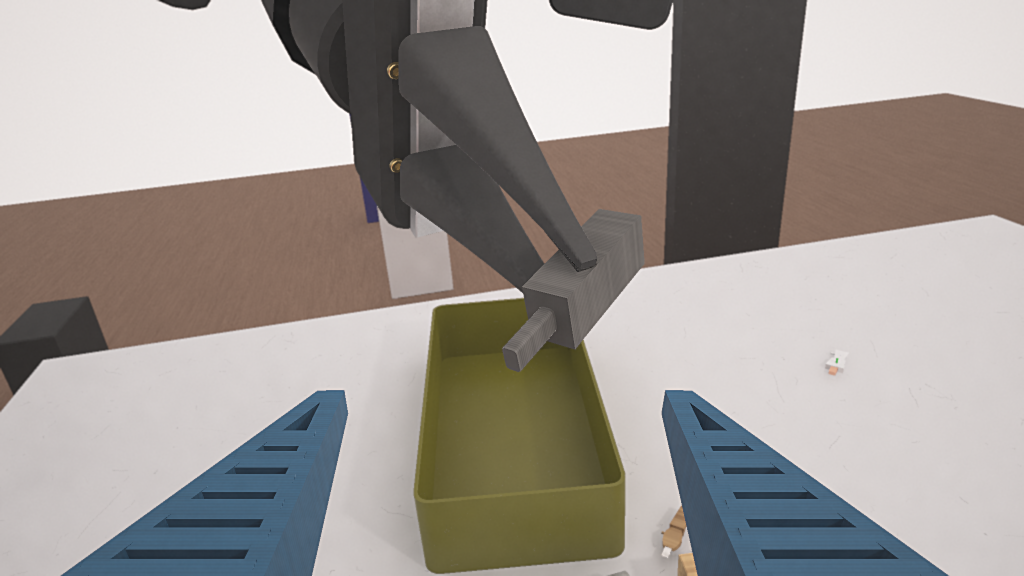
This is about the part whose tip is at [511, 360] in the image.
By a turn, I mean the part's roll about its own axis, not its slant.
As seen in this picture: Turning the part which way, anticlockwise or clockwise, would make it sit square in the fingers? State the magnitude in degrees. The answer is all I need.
clockwise, 19.0°

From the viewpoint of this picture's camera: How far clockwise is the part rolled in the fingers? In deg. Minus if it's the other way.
-19.0

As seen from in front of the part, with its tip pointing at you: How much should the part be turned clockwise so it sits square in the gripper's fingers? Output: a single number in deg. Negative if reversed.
19.0
